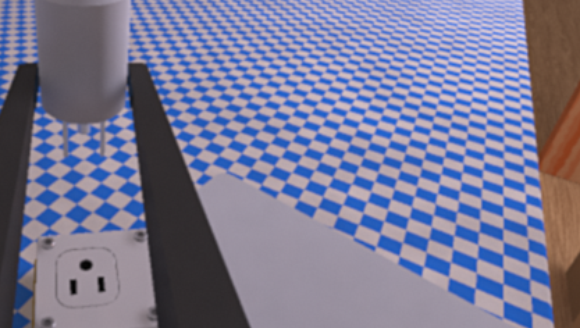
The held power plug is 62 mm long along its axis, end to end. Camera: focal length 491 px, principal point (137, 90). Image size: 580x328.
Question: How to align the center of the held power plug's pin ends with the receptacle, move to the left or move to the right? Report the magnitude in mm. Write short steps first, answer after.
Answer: Tip at (84, 141), receptacle at (86, 275)
Gap along the axis ≈ 84.9 mm
Pushed straight in, it lands at (85, 283)
Its miss has a component of 1.6 px to the left
Scale that way ≈ 2.17 px/mm
Offset = 1.6 / 2.17 = 0.7 mm
=> 0.7 mm right

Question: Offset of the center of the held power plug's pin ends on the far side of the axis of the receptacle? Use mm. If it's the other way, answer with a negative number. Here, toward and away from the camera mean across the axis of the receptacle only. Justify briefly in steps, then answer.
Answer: Tip at (84, 141), receptacle at (86, 275)
Gap along the axis ≈ 84.9 mm
Pushed straight in, it lands at (85, 283)
Its miss has a component of 7.1 px nearer to the camera
Scale that way ≈ 1.9 px/mm
Offset = 7.1 / 1.9 = 3.7 mm
=> -3.7

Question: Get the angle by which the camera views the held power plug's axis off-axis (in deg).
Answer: 50

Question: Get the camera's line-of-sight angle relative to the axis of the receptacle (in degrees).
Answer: 35

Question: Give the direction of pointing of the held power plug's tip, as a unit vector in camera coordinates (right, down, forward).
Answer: [-0.05, 0.83, 0.56]

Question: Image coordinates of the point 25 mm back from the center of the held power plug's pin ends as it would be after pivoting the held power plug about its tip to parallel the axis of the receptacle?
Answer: (83, 84)

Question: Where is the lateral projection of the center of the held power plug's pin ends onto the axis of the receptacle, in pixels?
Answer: (86, 135)

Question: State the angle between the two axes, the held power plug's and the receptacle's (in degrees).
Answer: 0
